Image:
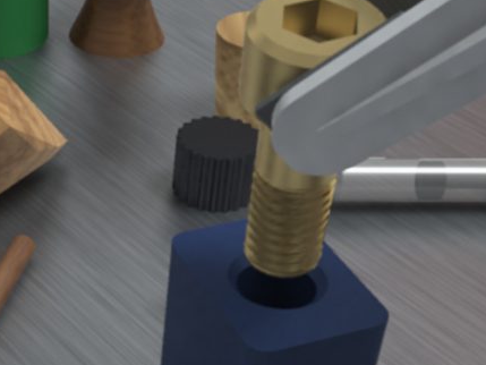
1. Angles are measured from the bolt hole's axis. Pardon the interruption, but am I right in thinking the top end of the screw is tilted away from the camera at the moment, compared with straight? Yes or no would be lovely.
No
